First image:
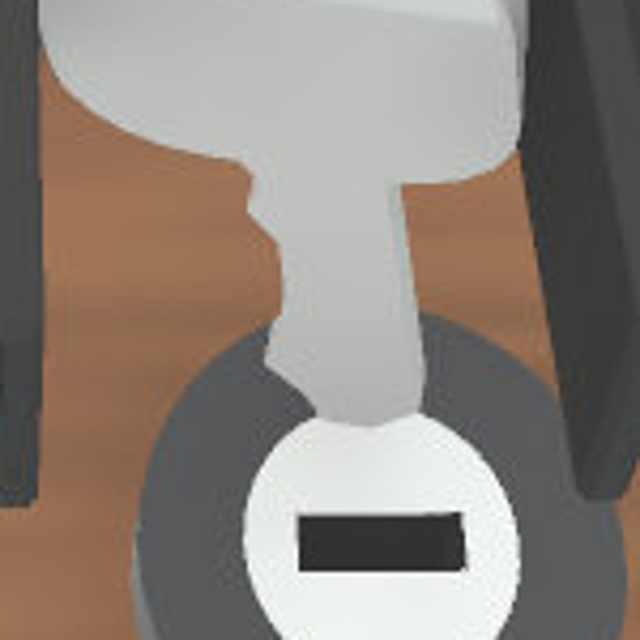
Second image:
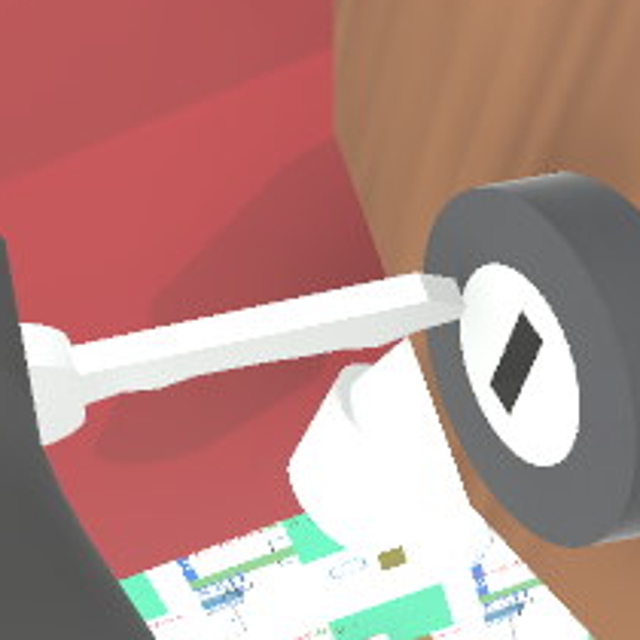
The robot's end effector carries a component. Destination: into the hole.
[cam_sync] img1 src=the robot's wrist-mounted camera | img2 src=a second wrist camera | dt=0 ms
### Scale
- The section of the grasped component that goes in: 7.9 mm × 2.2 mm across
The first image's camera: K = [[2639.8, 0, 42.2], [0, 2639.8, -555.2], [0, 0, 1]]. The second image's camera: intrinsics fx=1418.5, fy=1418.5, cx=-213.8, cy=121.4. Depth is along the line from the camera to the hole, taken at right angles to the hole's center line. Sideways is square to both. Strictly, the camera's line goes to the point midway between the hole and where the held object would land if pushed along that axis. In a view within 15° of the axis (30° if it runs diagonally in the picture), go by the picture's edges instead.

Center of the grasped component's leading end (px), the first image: x=350, y=404
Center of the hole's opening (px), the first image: x=381, y=542
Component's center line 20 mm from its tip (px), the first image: x=315, y=220
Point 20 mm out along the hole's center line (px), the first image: x=435, y=402
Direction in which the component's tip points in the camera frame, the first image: [0.16, 0.69, 0.71]
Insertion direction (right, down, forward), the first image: [-0.02, 0.63, 0.77]
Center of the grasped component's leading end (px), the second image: x=457, y=298
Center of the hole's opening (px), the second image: x=515, y=363
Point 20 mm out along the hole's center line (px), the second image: x=233, y=414
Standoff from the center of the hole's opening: 0 mm
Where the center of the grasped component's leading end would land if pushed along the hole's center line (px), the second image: x=463, y=297
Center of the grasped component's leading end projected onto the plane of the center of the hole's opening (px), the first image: x=349, y=407

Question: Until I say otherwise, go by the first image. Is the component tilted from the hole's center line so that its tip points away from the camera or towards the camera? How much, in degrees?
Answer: 0 degrees

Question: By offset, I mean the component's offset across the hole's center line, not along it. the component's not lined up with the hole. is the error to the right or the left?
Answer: to the left

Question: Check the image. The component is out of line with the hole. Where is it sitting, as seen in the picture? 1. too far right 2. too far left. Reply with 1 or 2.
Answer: 2

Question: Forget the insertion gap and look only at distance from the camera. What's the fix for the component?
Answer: Move it toward the camera.

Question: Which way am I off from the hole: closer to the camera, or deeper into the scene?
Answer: Deeper into the scene.

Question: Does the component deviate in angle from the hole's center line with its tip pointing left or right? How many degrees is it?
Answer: 12 degrees right

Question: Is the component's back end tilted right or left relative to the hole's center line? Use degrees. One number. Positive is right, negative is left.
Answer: -12

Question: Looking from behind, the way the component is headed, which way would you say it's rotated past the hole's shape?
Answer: Clockwise.

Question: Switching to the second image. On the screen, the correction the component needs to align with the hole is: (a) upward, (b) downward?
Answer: (b) downward

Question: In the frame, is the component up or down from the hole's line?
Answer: It's up from the line in the frame.

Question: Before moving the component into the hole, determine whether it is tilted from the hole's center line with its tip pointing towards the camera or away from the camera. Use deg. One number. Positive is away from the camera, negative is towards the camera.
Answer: -11

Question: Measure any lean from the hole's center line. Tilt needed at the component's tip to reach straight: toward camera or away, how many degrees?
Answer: Away, 11°
